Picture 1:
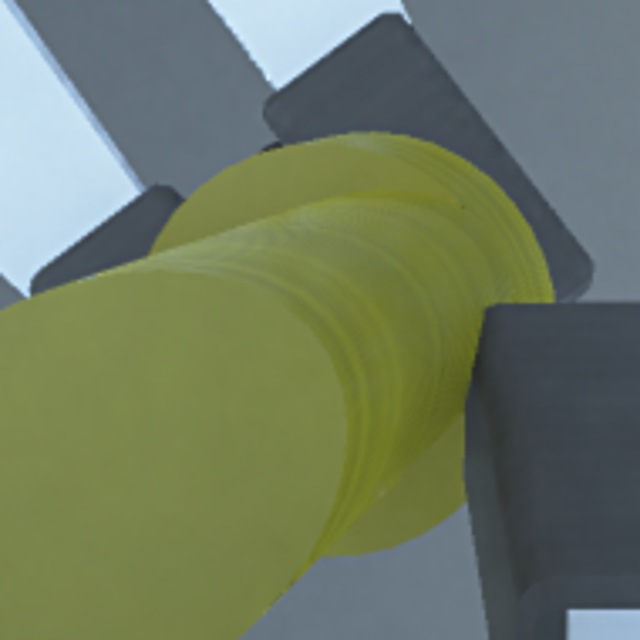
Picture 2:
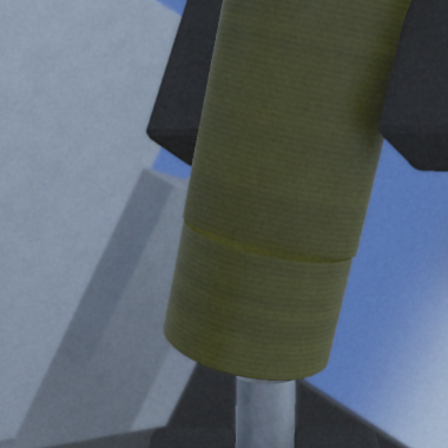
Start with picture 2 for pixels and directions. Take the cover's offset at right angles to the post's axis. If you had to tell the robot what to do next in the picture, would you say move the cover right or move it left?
I'd say move it right.
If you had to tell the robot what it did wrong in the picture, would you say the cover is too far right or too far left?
I'd say it's too far left.
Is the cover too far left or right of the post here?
left
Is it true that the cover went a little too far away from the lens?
No
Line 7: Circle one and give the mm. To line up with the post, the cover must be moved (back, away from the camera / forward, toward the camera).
Back, away from the camera, 1.1 mm
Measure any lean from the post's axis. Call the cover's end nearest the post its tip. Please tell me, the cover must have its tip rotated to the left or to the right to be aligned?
To the right.
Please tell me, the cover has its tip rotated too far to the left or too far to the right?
Too far to the left.
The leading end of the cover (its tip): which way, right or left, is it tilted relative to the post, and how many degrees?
Left, 10.6°
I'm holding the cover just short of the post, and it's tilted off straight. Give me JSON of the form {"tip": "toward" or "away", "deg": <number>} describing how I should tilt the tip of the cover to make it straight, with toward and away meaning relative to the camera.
{"tip": "toward", "deg": 9.4}
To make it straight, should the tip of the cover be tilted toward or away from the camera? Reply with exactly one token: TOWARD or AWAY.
TOWARD
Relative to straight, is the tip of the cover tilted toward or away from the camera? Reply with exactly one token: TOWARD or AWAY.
AWAY
